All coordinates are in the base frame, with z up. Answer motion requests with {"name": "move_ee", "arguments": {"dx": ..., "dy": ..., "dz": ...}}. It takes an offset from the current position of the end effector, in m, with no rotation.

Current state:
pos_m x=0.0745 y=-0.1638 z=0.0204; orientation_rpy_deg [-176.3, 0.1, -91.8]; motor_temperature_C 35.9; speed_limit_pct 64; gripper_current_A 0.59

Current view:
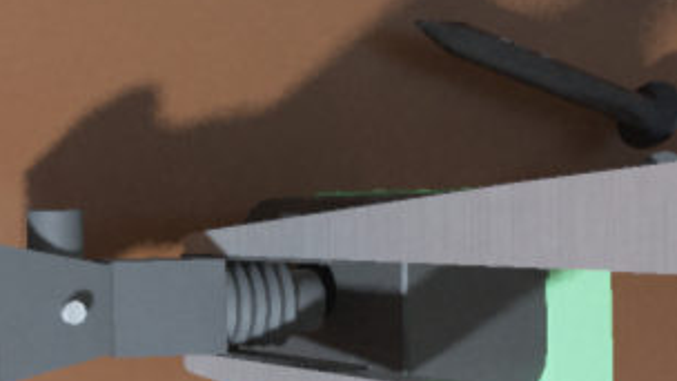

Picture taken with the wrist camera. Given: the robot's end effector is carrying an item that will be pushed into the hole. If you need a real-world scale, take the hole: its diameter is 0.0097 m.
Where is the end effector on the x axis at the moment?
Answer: 0.0745
